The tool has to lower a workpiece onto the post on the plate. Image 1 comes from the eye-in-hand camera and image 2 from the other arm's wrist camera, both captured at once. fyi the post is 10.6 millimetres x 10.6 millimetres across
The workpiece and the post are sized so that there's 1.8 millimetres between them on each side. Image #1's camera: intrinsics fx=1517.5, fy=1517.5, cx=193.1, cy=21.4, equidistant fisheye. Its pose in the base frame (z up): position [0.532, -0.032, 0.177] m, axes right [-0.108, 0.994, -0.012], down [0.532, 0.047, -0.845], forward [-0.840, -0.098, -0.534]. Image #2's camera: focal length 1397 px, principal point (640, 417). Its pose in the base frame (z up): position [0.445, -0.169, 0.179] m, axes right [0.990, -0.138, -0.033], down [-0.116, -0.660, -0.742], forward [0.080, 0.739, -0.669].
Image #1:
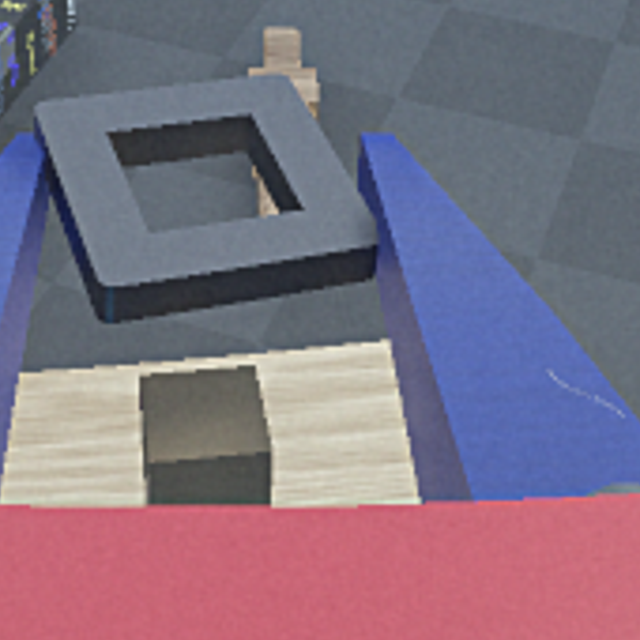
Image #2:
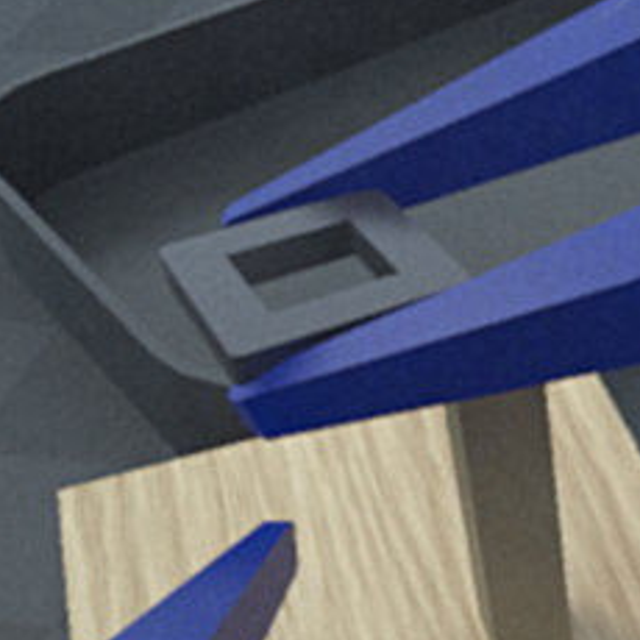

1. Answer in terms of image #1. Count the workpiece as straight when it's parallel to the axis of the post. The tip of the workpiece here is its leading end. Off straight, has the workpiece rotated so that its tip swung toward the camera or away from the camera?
Away from the camera
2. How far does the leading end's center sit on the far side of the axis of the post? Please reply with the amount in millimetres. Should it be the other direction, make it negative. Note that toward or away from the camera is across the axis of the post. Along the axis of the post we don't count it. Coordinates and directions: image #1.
17.3
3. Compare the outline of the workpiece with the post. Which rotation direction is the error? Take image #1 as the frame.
Counterclockwise
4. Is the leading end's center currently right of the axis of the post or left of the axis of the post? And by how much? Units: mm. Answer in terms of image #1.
left, 0.3 mm
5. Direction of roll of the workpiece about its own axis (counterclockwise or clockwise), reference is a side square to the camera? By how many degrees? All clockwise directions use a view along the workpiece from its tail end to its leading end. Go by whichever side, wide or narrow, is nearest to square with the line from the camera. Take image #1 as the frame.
counterclockwise, 22°
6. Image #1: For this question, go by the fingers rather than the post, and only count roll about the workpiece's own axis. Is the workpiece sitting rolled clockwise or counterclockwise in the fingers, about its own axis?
counterclockwise
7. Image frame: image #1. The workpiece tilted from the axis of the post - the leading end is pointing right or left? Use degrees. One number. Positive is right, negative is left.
-5
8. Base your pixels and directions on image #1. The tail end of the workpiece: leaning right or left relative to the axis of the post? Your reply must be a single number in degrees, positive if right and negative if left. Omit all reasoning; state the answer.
5
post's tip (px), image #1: (204, 412)
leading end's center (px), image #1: (198, 209)
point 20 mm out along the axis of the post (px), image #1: (202, 238)
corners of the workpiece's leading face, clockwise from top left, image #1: (30, 141), (280, 109), (380, 281), (99, 328)
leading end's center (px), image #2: (318, 301)
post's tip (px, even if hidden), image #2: (484, 335)
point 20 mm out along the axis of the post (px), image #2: (464, 185)
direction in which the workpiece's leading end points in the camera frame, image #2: [0.03, 0.80, 0.59]
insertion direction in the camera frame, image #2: [0.03, 0.74, 0.67]
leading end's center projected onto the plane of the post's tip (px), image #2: (333, 364)
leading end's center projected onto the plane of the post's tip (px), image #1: (199, 280)
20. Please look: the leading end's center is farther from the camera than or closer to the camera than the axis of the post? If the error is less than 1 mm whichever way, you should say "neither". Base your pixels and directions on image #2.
neither
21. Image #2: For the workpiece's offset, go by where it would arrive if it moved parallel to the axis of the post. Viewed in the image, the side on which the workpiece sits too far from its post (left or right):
Left
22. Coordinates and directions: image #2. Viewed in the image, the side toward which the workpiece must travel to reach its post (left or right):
Right
